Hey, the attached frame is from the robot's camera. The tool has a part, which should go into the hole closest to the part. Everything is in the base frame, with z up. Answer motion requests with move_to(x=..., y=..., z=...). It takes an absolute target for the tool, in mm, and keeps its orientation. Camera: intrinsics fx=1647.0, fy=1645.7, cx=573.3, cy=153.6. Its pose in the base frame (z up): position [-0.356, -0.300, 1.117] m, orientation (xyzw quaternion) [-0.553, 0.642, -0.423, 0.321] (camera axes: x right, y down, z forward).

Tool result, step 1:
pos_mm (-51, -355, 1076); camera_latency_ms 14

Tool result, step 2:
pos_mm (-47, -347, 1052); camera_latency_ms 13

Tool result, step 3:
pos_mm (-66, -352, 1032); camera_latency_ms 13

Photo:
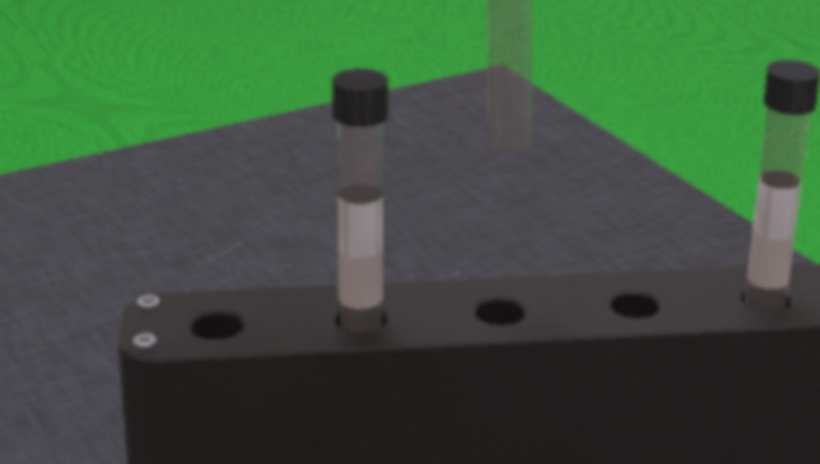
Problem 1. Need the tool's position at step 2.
(-47, -347, 1052)
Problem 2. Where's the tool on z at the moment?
1032 mm
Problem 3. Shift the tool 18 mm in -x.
move_to(x=-84, y=-352, z=1032)
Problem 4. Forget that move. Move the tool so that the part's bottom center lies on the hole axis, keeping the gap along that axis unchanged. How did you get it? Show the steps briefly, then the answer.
Now at (-66, -352, 1032)
Move by (-3, 1, 0)
x: -66 - 3 = -69
y: -352 + 1 = -351
z: 1032 + 0 = 1032
So: move_to(x=-69, y=-351, z=1032)
